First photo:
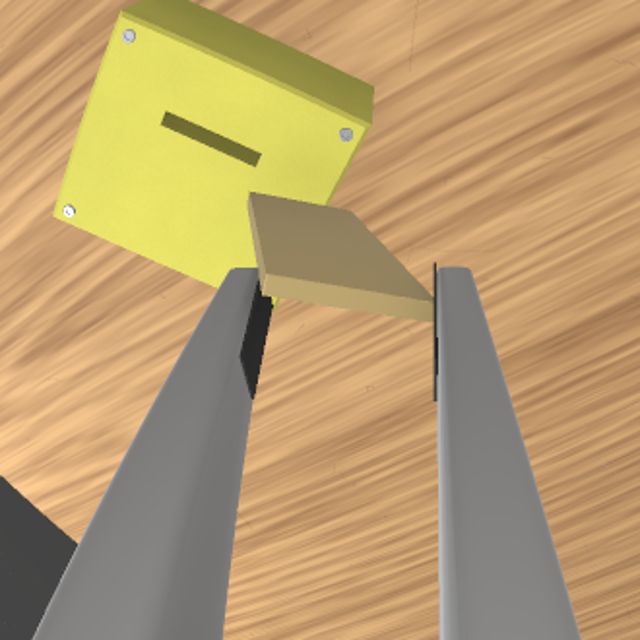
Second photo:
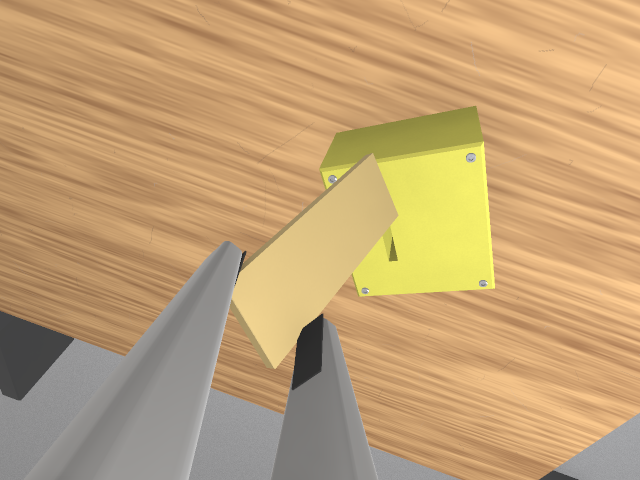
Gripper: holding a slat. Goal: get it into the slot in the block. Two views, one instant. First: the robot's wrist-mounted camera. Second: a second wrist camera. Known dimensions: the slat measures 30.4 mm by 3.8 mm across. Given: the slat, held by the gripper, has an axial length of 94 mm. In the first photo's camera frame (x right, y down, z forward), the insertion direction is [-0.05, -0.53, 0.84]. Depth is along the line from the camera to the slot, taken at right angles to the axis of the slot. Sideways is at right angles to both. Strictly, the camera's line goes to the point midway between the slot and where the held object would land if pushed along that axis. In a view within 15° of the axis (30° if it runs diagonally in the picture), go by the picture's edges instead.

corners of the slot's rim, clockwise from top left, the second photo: (376, 209), (386, 208), (398, 260), (388, 261)
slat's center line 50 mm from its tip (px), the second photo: (324, 247)
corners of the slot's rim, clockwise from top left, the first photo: (165, 110), (262, 153), (255, 167), (160, 124)
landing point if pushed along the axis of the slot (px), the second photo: (384, 177)
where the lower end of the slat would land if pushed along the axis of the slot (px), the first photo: (301, 196)
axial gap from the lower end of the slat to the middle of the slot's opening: 7.8 mm
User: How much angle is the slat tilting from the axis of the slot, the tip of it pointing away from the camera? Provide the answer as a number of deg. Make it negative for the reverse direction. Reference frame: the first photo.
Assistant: 18
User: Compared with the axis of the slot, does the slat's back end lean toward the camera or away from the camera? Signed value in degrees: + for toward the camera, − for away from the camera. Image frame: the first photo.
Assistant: 18
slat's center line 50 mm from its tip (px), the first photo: (320, 244)
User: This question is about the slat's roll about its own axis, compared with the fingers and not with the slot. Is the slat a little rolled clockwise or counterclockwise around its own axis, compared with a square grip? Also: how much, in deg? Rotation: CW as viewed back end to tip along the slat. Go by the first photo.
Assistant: clockwise, 14°
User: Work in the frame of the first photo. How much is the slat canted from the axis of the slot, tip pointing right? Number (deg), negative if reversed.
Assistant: -5
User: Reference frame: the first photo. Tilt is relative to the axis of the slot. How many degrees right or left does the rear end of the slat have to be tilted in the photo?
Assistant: 5° left.
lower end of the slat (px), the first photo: (299, 207)
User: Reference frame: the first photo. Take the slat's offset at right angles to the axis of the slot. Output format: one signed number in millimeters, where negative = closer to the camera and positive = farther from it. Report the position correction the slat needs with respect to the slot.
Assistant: -5.5
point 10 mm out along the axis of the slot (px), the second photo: (385, 248)
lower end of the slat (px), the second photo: (382, 185)
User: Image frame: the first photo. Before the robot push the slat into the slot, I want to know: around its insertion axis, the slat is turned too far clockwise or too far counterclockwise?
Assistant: Too far counterclockwise
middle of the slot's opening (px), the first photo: (210, 139)
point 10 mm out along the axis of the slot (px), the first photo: (203, 150)
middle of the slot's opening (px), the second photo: (387, 236)
